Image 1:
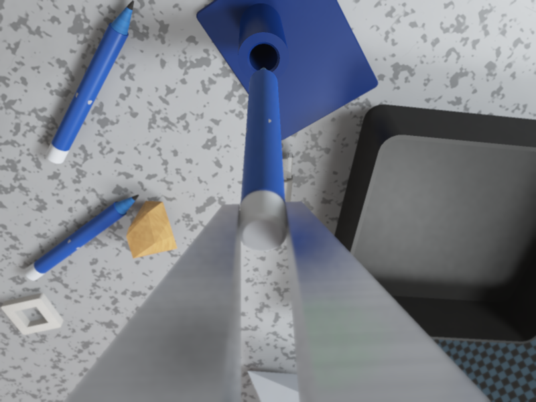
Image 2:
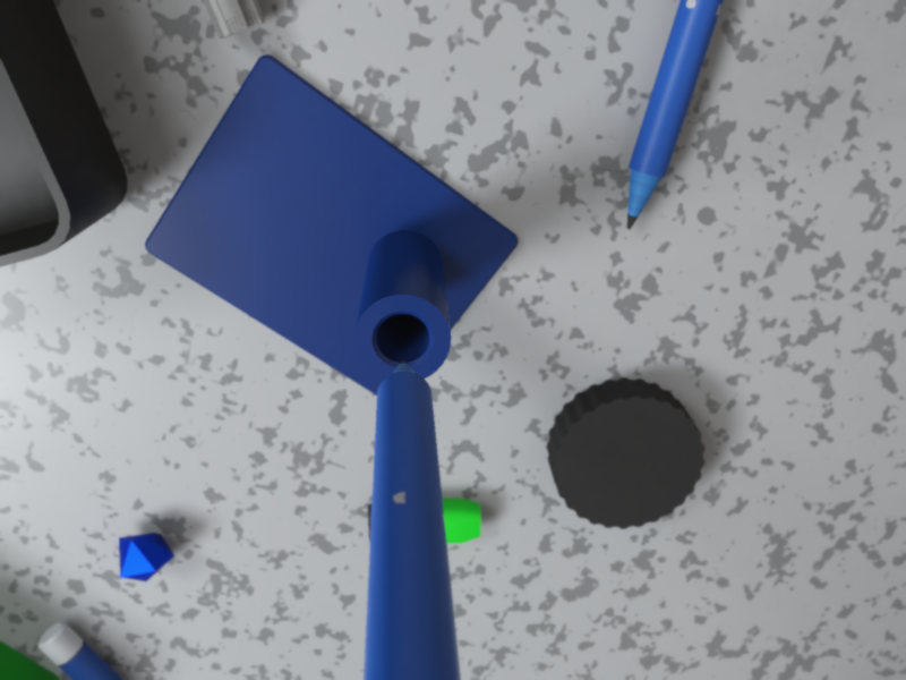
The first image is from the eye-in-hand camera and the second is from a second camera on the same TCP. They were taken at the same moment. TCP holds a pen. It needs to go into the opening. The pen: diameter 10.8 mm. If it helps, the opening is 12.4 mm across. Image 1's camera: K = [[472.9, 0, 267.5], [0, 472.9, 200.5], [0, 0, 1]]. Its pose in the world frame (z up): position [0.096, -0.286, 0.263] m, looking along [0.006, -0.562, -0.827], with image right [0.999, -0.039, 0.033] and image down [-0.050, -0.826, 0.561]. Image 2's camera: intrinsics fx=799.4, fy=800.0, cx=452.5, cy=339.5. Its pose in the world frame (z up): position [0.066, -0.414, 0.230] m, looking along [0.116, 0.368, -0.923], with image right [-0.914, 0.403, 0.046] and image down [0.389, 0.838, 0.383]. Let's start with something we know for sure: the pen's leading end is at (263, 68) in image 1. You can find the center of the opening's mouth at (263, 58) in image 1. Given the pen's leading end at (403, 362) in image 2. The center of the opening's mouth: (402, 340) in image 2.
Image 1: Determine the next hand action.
It's lined up and straight, so push it straight in.
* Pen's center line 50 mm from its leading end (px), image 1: (263, 120)
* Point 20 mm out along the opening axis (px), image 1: (264, 74)
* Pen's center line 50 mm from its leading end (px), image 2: (406, 487)
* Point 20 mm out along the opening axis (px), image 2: (401, 377)
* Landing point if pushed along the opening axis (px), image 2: (404, 339)
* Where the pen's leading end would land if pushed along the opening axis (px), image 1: (262, 58)
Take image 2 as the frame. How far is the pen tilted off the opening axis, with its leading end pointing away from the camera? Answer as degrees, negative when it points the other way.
1.0
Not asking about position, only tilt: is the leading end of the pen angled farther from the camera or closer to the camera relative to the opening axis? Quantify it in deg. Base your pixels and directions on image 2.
Farther, 1.0°
